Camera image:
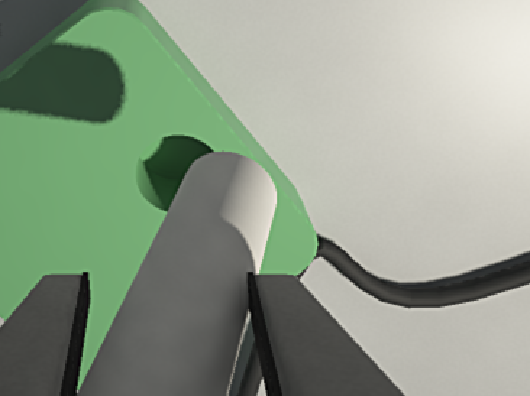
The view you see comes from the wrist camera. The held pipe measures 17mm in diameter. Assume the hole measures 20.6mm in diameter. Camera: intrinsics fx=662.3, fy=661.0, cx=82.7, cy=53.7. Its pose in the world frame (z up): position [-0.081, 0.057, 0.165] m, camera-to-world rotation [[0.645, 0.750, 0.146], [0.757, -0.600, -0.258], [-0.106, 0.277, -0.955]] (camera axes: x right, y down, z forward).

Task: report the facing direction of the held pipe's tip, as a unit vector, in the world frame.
[0.11, 0.29, -0.95]

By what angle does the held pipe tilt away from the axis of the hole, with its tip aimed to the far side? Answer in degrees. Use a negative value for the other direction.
-3

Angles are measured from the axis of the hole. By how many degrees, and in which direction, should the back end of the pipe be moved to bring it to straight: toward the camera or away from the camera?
3°, toward the camera

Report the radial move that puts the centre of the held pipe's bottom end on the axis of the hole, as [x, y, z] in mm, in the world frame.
[4.9, -14.5, 0.0]

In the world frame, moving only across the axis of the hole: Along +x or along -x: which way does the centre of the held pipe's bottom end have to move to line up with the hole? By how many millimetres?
4.9 mm +x

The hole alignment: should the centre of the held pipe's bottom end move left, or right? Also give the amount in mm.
10.0 mm left

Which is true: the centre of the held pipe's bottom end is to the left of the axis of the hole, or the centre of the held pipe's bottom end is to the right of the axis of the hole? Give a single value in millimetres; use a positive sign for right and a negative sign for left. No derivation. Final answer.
10.0

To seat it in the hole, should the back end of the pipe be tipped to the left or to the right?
right

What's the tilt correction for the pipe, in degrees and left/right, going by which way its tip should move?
18° left

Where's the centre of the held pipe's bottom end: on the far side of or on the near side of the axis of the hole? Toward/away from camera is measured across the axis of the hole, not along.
Near side

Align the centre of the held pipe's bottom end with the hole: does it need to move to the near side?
No

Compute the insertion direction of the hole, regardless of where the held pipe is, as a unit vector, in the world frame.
[0.00, 0.00, -1.00]
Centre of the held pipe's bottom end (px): (229, 191)
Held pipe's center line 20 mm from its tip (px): (204, 258)
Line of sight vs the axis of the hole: 26°
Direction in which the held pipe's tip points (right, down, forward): [0.39, -0.36, 0.85]
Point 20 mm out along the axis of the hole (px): (181, 217)
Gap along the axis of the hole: 32.5 mm
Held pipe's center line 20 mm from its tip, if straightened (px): (243, 252)
